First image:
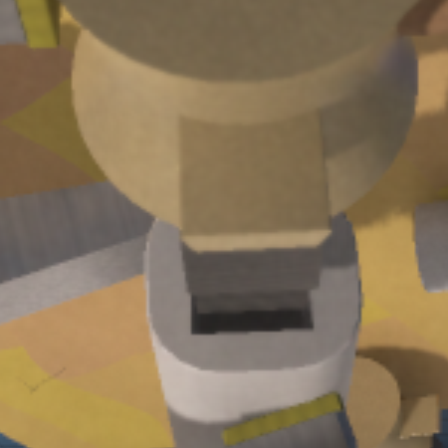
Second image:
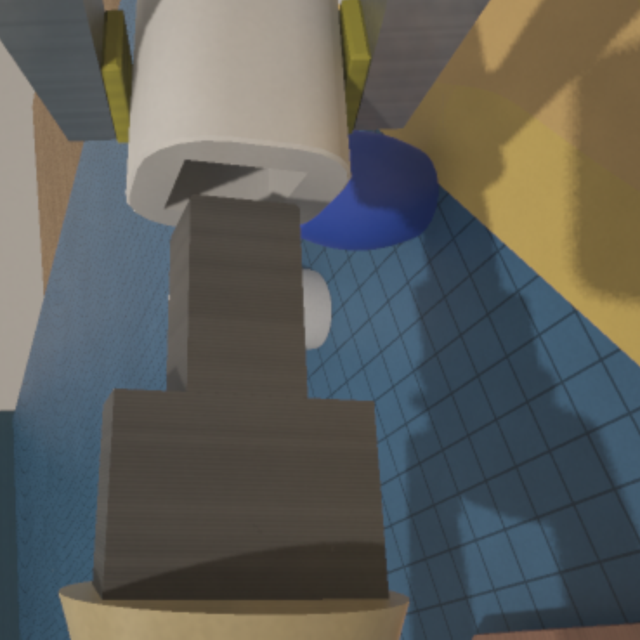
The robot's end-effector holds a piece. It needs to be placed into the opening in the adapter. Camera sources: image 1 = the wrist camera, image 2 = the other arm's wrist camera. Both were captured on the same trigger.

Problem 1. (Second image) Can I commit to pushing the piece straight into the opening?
Yes. It's lined up and straight, so guide it straight in.
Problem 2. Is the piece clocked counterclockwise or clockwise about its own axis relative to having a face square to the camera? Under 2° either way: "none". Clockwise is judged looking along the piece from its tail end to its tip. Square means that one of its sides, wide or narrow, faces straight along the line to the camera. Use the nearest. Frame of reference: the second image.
Clockwise
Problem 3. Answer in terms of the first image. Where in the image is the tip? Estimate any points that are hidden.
(249, 264)
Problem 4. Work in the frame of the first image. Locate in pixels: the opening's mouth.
(249, 276)
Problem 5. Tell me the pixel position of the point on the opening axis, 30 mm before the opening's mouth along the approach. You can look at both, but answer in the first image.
(245, 140)
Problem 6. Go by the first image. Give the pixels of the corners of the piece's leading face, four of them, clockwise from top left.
(197, 221), (296, 216), (303, 308), (200, 313)
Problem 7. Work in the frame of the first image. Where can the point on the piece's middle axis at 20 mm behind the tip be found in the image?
(246, 175)
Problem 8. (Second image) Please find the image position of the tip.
(231, 218)
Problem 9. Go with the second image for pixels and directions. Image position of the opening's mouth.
(231, 192)
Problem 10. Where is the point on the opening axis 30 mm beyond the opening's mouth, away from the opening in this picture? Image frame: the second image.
(232, 461)
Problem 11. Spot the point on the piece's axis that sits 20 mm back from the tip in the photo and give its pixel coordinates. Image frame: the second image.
(232, 395)
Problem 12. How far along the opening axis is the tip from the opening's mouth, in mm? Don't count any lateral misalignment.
3 mm
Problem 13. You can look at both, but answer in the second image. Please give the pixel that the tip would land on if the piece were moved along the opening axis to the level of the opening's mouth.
(231, 192)
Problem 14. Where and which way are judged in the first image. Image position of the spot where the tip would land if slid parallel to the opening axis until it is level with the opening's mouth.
(249, 276)
